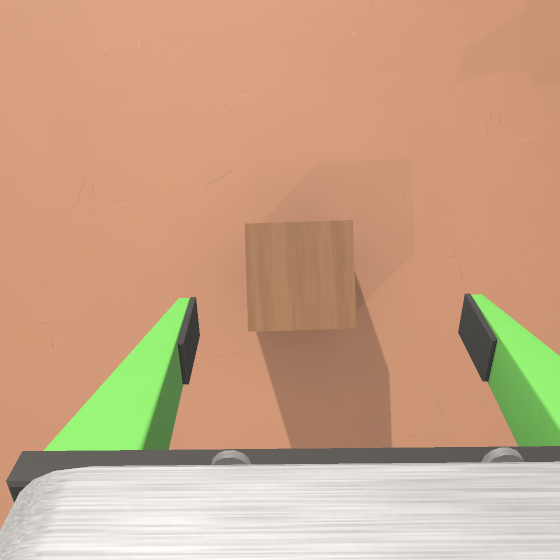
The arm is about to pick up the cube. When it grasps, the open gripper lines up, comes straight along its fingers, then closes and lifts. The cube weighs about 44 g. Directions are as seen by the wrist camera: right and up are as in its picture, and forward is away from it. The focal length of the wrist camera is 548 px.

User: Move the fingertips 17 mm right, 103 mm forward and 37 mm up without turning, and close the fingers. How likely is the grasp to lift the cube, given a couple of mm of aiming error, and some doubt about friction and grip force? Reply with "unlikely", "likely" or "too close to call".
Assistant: unlikely

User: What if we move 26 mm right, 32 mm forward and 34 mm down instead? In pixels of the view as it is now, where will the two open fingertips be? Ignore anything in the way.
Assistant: (306, 428) and (515, 426)

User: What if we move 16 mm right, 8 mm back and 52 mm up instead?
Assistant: (269, 71) and (549, 67)

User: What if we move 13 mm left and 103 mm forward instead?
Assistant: (203, 299) and (346, 297)

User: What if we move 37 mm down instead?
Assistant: (198, 480) and (460, 478)

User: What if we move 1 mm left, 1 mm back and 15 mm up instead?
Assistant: (191, 247) and (455, 244)

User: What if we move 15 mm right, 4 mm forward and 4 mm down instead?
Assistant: (265, 330) and (520, 327)

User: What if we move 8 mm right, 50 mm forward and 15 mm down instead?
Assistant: (246, 352) and (433, 350)
